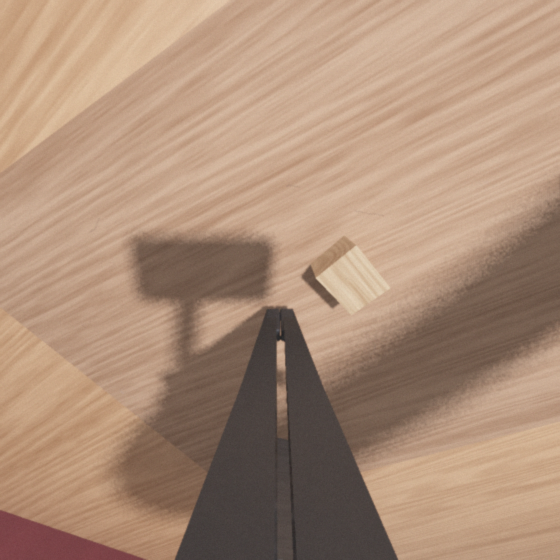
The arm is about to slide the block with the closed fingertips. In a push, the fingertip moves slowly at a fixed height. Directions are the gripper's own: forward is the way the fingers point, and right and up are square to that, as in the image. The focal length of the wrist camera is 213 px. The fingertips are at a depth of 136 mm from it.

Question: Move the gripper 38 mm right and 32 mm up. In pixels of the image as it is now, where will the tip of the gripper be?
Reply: (345, 265)

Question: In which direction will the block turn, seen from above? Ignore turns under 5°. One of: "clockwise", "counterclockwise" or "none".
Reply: clockwise

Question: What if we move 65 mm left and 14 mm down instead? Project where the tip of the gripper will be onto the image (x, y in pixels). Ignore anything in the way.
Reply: (182, 333)
